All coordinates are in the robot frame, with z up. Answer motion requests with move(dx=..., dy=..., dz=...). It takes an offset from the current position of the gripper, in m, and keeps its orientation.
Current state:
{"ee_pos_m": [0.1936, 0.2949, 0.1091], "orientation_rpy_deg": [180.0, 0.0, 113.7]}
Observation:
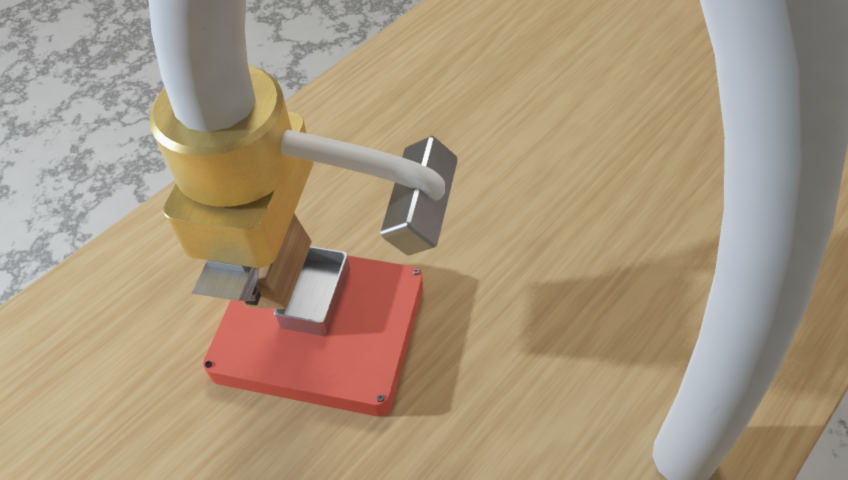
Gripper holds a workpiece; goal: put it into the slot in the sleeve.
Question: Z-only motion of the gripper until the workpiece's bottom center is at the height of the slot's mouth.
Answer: move(dx=0.0000, dy=0.0000, dz=-0.0488)
